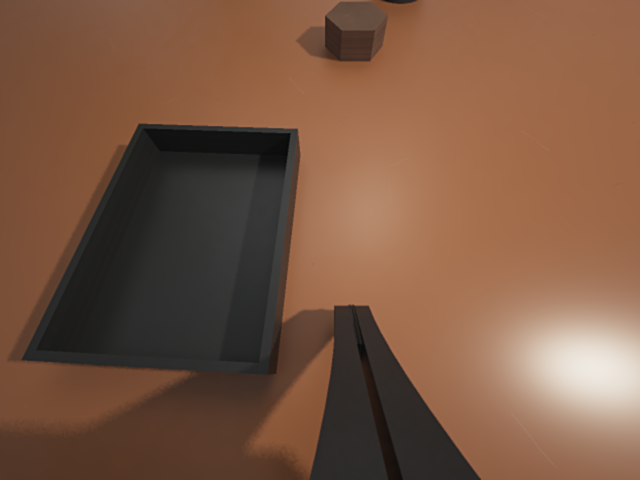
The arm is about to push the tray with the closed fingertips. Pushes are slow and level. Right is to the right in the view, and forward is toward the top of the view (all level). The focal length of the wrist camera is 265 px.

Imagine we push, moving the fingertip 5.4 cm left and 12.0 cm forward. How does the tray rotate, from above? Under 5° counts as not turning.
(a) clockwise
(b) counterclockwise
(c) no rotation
b

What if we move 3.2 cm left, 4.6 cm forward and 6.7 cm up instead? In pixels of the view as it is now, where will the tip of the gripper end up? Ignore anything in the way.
(265, 127)

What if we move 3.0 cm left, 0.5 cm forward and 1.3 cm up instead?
(285, 294)
